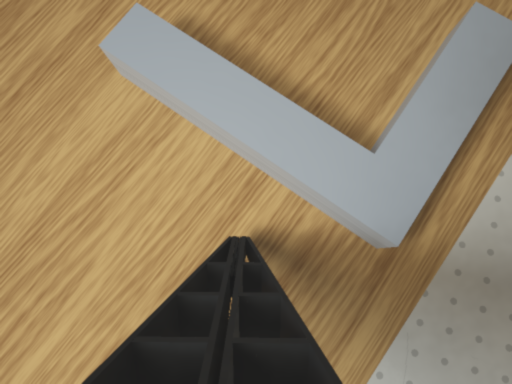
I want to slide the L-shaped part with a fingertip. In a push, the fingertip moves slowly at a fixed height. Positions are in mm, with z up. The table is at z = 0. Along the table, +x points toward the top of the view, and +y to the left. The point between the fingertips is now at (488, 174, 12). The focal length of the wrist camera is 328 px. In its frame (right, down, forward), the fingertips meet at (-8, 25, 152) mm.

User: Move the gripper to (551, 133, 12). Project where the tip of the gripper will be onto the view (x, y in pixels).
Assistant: (322, 118)

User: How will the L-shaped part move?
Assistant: It slides along with almost no turn.

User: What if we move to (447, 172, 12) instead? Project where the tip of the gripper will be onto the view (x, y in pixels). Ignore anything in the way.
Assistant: (243, 337)
